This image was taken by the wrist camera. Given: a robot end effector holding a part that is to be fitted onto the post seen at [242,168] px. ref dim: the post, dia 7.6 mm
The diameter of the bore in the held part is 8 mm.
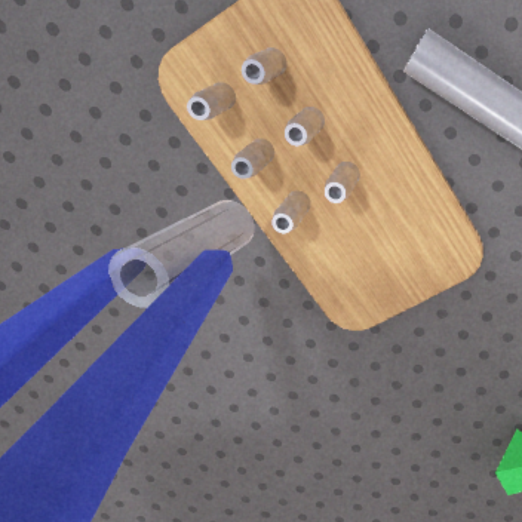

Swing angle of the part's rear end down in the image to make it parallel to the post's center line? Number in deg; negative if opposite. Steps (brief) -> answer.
Leading end at (231, 224)
30 mm back along its center line: (172, 258)
If it were straight, that would be at (185, 271)
The difference has a component of 13.1 px up in the image
At about 4.19 px/mm, that's 13.1 / 4.19 = 3.1 mm
Its rear end leans asin(3.1 / 30) = 6° that way, so its leading end points down in the image
=> 6
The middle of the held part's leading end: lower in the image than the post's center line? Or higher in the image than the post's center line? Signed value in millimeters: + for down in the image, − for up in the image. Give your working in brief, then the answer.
Leading end at (231, 224), post at (242, 168)
Gap along the axis ≈ 11.6 mm
Pushed straight on, it lands at (245, 209)
Its miss has a component of 41.6 px down in the image
Scale that way ≈ 3.55 px/mm
Offset = 41.6 / 3.55 = 11.7 mm
=> 11.7
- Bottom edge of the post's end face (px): (243, 178)
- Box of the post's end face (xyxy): [231, 157, 252, 178]
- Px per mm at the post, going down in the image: 3.7
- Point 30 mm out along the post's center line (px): (199, 204)
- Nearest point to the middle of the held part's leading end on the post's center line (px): (227, 180)
